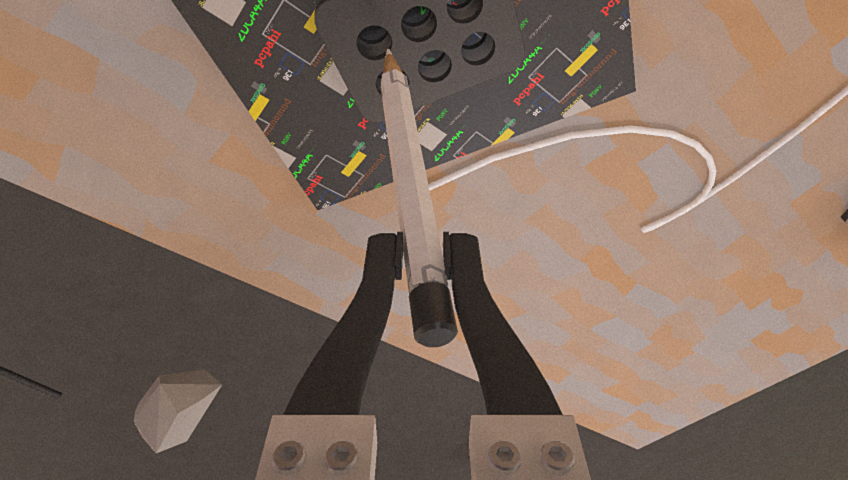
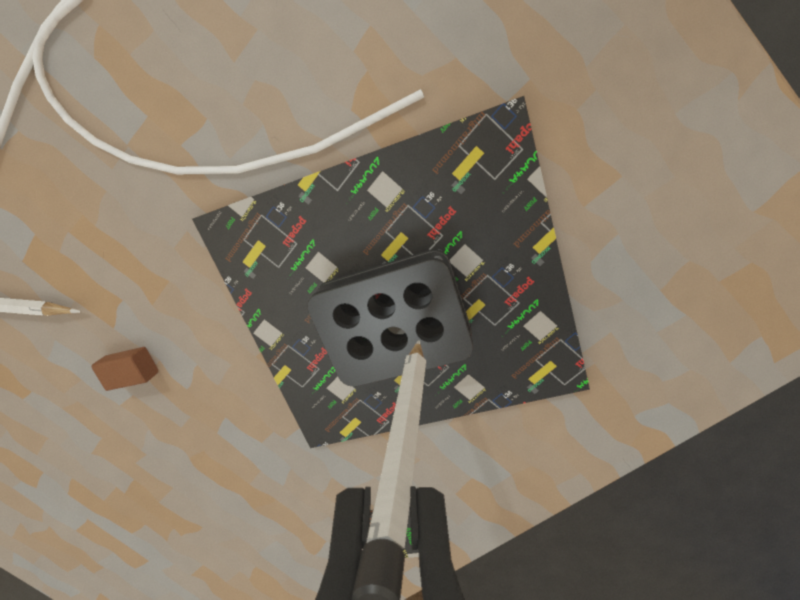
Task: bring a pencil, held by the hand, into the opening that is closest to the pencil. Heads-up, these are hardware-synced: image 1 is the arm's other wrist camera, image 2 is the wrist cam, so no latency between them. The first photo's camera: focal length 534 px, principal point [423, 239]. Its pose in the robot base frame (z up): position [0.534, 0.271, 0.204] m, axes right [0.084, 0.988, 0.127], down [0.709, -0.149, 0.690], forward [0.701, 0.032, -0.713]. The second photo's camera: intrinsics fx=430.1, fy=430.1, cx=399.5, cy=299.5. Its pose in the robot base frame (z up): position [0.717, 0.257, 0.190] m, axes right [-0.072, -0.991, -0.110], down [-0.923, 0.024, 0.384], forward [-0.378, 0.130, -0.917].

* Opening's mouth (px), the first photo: [374, 43]
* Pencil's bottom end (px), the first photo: [388, 50]
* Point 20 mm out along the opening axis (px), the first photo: [377, 66]
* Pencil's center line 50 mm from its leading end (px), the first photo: [401, 130]
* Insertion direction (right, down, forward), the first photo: [-0.13, -0.69, 0.71]
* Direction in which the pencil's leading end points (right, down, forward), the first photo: [-0.13, -0.73, 0.67]
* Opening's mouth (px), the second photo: [429, 329]
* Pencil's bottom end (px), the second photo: [418, 341]
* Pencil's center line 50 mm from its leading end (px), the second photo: [409, 399]
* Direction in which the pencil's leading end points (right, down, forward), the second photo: [0.11, -0.32, 0.94]
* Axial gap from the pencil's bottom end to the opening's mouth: 0.99 cm
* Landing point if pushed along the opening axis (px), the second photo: [420, 331]
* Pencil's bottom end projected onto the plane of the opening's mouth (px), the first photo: [386, 38]

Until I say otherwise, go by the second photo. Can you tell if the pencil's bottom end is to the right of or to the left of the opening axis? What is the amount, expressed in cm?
Left, 0.45 cm

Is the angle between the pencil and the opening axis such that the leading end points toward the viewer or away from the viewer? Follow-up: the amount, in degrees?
Away, 4 degrees

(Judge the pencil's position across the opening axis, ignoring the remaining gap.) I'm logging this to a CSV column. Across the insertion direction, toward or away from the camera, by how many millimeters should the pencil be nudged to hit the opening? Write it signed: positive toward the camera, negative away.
1.8

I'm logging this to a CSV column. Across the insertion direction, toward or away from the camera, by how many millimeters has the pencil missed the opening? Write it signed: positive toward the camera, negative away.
-1.8
